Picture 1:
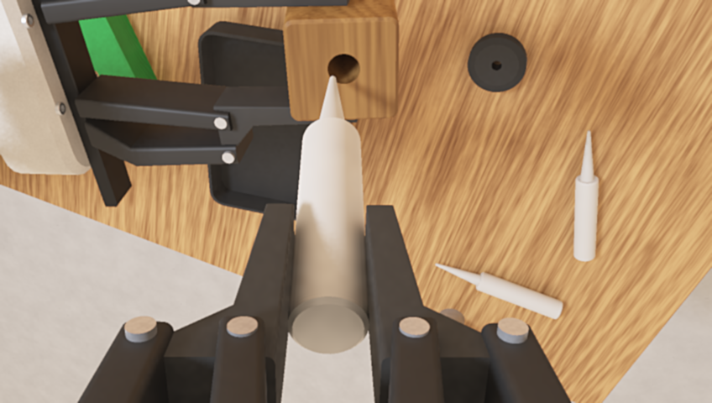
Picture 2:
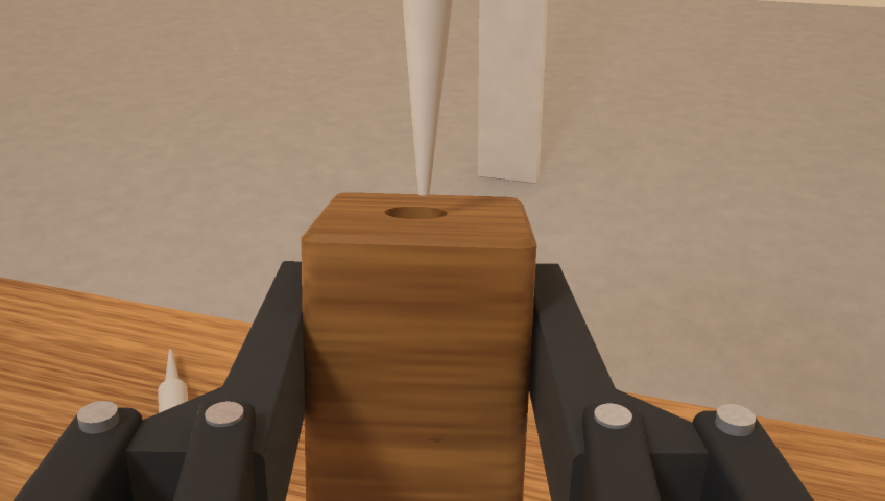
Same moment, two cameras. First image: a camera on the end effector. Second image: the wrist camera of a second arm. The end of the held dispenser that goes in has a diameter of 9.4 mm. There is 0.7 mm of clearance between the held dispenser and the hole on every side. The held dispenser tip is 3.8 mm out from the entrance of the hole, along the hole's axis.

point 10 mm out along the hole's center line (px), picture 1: (344, 82)
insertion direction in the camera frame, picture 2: [-0.02, 0.97, 0.25]
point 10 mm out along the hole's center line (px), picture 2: (416, 154)

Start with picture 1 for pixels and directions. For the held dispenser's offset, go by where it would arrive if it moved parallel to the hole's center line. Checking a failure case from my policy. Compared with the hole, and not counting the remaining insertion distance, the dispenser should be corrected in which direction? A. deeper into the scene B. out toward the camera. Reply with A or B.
B

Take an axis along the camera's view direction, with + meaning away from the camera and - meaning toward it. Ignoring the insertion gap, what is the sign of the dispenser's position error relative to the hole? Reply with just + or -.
+
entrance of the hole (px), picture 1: (343, 69)
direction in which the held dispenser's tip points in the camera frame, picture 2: [-0.02, 0.97, 0.25]
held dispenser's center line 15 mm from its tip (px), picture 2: (425, 102)

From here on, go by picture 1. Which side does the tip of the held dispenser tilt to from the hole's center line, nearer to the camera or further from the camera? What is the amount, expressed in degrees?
0°
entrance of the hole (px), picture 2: (415, 212)
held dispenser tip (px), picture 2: (423, 194)
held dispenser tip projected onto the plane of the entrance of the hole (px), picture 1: (332, 73)
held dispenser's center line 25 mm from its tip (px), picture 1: (332, 116)
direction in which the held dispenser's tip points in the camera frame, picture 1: [-0.02, -0.59, 0.81]
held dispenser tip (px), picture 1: (332, 78)
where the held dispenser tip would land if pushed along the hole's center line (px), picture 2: (423, 217)

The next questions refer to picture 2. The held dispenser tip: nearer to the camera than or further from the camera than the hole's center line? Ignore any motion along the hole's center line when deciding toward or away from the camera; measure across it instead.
nearer

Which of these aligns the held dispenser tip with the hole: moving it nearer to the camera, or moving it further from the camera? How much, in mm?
3.7 mm further
